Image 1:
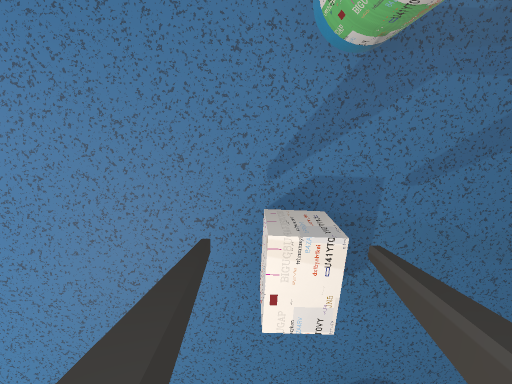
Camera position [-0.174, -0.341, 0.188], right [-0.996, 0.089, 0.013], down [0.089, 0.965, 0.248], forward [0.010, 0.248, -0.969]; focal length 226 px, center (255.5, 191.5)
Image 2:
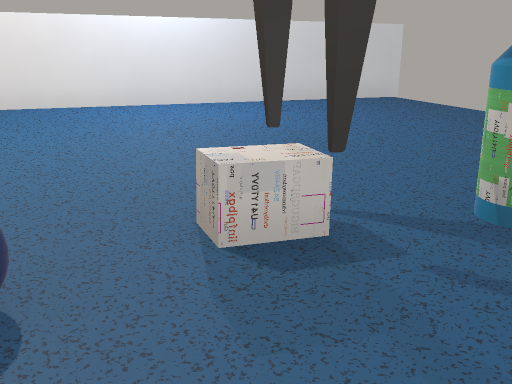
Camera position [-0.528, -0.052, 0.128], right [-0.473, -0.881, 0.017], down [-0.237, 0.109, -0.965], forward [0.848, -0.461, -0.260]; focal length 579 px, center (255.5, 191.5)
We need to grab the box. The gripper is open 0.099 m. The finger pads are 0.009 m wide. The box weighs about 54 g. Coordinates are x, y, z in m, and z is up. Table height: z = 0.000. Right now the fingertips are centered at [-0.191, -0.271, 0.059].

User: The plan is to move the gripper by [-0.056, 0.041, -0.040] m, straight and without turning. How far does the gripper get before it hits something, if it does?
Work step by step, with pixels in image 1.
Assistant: Path of the gripper's tip: [290, 247] to [351, 263]
Height above the table: 0.059 m to 0.020 m
After 0.048 m, a finger hits the box at [266, 261].
Answer: About 0.048 m

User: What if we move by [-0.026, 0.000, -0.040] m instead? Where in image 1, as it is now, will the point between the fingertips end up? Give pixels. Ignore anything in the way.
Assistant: [314, 220]

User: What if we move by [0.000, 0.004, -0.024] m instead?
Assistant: [285, 236]

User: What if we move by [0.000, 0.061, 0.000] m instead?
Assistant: [294, 327]

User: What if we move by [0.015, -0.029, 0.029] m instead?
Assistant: [264, 223]

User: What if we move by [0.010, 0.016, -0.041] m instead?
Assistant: [271, 241]

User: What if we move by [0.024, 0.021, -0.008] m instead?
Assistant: [255, 273]
